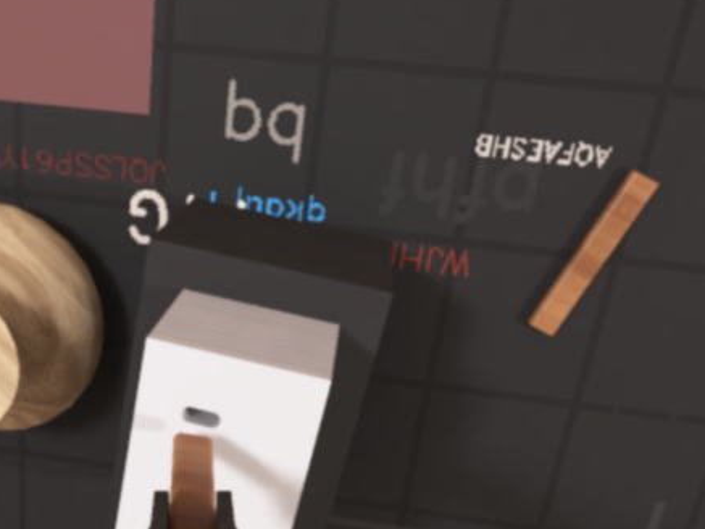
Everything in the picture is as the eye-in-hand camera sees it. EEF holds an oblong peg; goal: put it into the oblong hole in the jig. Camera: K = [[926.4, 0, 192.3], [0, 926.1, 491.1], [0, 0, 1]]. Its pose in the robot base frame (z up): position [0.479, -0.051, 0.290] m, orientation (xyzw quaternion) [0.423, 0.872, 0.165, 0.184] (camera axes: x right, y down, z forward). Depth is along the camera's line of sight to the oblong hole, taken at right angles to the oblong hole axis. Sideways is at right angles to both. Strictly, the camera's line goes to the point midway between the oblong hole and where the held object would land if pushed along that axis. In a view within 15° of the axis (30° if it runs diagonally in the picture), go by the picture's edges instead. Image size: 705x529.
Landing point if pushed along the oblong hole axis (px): [198, 429]
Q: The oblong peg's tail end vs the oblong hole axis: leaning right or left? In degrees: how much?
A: 10 degrees right
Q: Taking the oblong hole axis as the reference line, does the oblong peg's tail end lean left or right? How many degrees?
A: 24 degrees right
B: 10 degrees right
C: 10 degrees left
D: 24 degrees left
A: B
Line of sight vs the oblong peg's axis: 24 degrees
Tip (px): [192, 441]
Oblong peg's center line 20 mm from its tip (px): [192, 482]
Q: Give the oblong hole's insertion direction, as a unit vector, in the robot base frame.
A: [0.00, 0.00, -1.00]
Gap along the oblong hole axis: 6.8 mm
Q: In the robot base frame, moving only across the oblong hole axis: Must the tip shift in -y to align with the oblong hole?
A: Yes
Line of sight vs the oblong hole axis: 24 degrees
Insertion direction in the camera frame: [0.18, -0.44, 0.88]
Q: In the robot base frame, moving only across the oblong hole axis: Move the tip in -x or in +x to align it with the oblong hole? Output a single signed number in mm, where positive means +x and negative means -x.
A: -2.6
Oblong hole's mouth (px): [200, 417]
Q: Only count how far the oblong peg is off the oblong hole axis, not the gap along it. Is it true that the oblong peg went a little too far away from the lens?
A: Yes
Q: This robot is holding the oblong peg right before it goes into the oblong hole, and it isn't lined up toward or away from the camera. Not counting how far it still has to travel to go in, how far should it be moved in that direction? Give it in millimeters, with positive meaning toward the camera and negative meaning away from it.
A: +2.8 mm
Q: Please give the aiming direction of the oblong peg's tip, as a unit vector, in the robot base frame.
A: [0.10, -0.15, -0.98]
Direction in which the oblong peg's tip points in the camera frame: [0.00, -0.45, 0.89]
